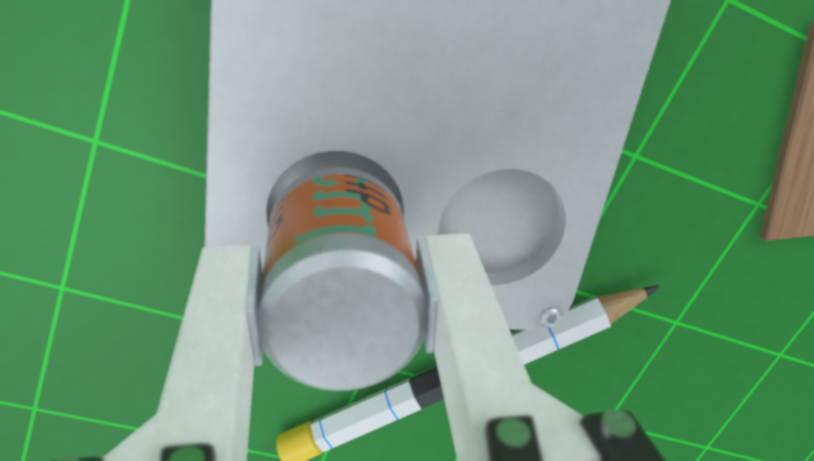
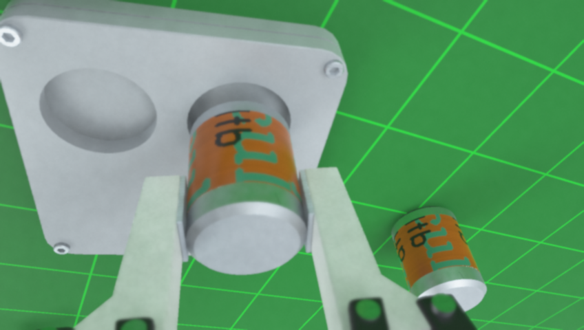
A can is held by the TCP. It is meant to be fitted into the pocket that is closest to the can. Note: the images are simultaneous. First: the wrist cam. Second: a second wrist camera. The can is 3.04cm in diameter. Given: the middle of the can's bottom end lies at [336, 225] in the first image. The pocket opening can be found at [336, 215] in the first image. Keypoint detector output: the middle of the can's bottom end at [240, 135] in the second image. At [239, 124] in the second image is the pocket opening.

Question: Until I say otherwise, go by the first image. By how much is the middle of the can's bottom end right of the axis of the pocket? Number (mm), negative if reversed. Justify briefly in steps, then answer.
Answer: Leading end at [336, 225], pocket at [336, 215]
Gap along the axis ≈ 5.2 mm
Pushed straight in, it lands at [336, 215]
Its miss has a component of 0.1 px right
Scale that way ≈ 4.24 px/mm
Offset = 0.1 / 4.24 = 0.0 mm
Answer: 0.0
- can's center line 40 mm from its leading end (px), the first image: [344, 328]
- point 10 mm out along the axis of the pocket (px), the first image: [337, 235]
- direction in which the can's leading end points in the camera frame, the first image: [-0.13, -0.46, 0.88]
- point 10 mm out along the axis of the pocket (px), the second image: [241, 146]
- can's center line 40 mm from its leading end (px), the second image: [247, 244]
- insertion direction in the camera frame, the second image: [-0.12, -0.72, 0.68]
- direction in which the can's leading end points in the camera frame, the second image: [-0.12, -0.72, 0.68]
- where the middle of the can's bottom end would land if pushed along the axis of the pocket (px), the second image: [239, 124]
